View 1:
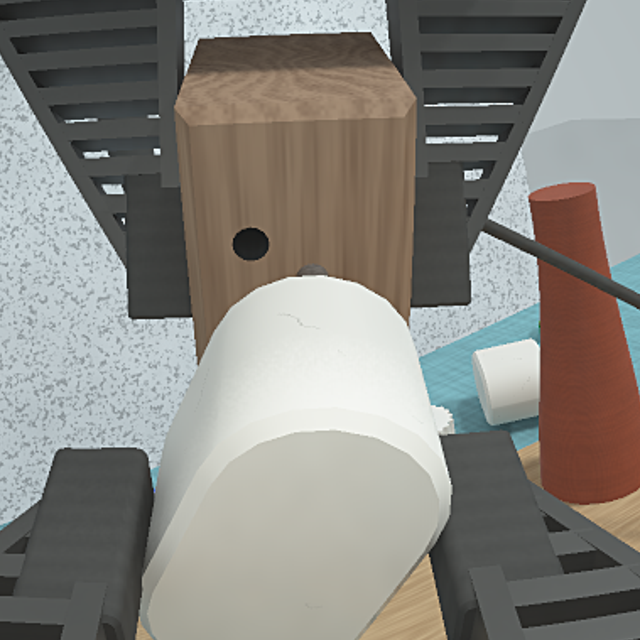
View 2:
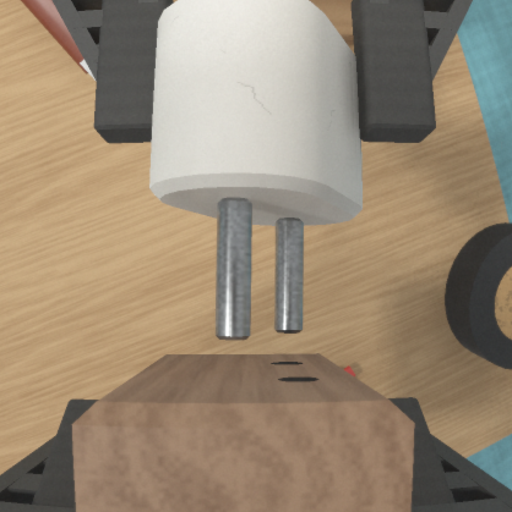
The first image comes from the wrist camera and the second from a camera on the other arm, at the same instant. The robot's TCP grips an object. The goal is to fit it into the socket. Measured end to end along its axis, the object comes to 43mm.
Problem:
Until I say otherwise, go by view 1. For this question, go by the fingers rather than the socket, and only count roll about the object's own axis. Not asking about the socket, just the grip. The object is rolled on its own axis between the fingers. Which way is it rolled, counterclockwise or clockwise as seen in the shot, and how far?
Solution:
Clockwise, 25°

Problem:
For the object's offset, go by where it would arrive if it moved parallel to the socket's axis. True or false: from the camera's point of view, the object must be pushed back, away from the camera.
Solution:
False

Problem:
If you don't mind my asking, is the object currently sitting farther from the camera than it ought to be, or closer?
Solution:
farther

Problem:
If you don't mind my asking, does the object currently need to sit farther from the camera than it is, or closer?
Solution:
closer

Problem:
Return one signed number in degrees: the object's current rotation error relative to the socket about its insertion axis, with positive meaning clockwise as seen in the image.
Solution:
25

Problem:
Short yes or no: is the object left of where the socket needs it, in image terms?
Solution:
No

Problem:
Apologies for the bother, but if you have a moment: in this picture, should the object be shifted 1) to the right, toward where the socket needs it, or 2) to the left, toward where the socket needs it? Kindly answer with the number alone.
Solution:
2

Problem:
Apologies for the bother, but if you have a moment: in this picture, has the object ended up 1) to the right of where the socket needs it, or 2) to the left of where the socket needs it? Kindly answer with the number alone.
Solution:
1
